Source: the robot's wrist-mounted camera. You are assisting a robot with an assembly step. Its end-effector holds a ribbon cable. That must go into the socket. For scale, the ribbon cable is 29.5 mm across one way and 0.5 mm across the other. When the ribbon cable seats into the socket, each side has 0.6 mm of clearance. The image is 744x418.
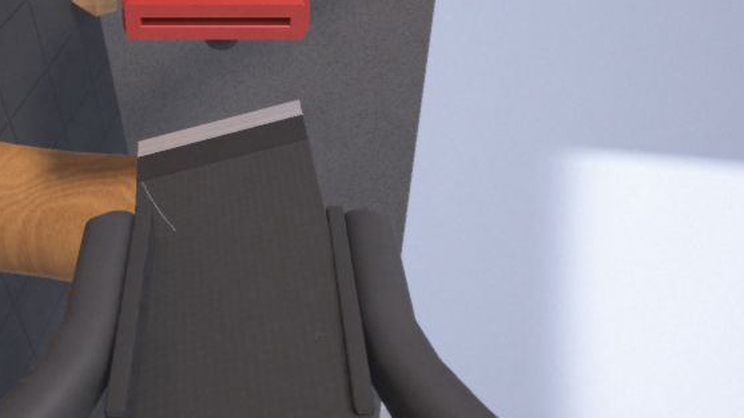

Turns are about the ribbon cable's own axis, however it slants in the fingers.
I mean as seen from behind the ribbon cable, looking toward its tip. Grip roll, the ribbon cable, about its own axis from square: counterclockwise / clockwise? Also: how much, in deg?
Counterclockwise, 15°

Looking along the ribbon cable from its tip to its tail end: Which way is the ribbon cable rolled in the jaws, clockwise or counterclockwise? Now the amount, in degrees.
Clockwise, 15°

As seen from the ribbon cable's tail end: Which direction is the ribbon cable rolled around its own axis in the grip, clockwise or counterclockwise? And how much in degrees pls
Counterclockwise, 15°
